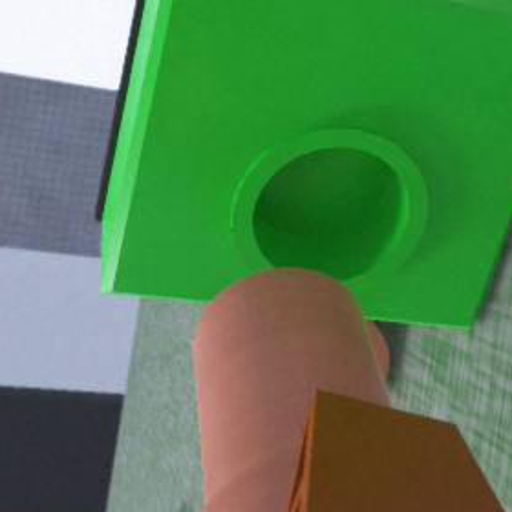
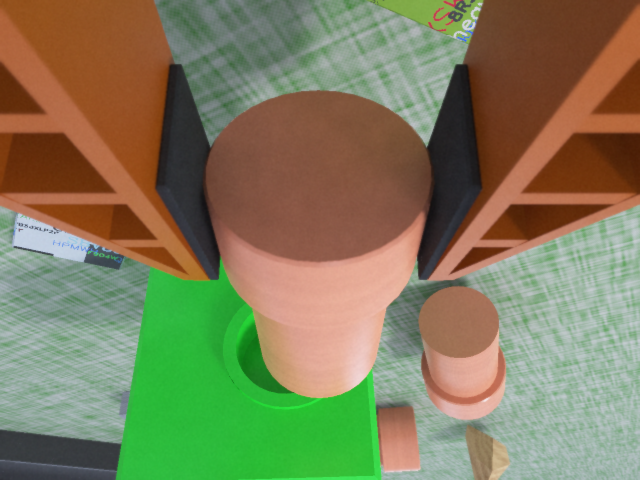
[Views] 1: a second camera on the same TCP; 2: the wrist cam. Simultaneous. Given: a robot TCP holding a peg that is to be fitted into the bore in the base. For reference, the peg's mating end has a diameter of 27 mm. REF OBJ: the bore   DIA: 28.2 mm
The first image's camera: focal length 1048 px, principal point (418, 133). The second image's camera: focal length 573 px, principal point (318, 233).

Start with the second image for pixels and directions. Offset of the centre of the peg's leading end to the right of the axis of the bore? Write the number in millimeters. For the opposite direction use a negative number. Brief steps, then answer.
Leading end at (319, 340), bore at (286, 343)
Gap along the axis ≈ 25.3 mm
Pushed straight in, it lands at (319, 379)
Its miss has a component of 30.2 px right
Scale that way ≈ 3.69 px/mm
Offset = 30.2 / 3.69 = 8.2 mm
Answer: 8.2

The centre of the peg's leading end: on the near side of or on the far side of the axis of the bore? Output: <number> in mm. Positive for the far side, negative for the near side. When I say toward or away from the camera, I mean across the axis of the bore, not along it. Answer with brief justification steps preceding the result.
The second image: leading end at (319, 340), bore at (286, 343)
The first image: leading end at (280, 339), bore at (332, 217)
Let g be the gap along the axis, d the offset away from the second image's camera, and s the offset to the right in the second image
s ≈ 8.2 mm
In the second image it looks -0.1 mm out along the axis: 0.41 g + 0.91 d - 0.06 s = -0.1
In the first image it looks -13.5 mm across the axis (right is positive): 0.89 d - 0.46 s = -13.5
Solving: g = 25.2 mm, d = -10.9 mm
Answer: -10.9

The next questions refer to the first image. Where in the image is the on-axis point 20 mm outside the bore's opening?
(352, 281)

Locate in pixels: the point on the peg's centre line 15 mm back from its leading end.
(293, 403)

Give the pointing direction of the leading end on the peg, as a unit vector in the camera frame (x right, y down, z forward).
[-0.23, -0.45, 0.86]

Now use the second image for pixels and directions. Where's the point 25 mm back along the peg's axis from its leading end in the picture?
(319, 286)

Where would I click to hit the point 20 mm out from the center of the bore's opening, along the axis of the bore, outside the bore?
(283, 310)

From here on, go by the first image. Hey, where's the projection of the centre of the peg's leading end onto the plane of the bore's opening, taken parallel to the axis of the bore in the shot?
(263, 251)
